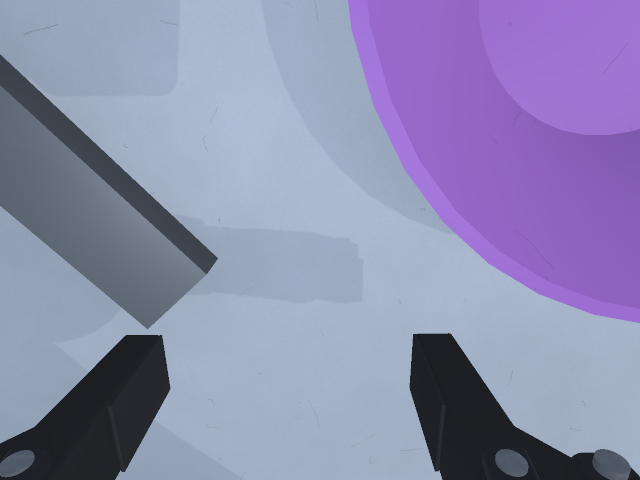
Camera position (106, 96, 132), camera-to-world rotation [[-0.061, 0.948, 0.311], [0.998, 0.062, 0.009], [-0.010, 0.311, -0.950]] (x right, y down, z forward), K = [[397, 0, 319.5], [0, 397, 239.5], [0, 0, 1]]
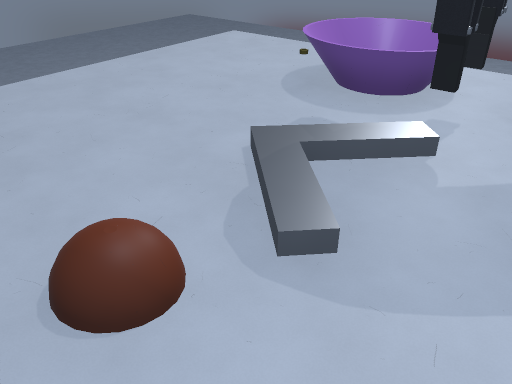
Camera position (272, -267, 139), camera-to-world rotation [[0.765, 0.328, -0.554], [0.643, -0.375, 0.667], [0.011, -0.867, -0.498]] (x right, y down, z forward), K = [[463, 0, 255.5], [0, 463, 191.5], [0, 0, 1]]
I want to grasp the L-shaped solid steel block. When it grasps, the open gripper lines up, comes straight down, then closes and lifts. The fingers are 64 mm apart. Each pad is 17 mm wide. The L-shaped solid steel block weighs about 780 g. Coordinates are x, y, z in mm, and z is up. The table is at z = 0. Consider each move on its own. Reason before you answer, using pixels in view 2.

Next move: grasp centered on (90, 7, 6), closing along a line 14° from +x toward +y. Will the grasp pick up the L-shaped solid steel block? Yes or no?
Open fingertips: (264, 122) and (344, 137)
Their height above the table: 6 mm
Way in: a finger hits the L-shaped solid steel block at (342, 129).
Answer: No

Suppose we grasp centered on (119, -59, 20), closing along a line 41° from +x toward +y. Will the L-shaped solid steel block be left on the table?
Open fingertips: (228, 150) and (333, 150)
Their height above the table: 20 mm
Way in: clear.
Between the pads: nothing. They close 6 mm short of it.
Answer: Yes
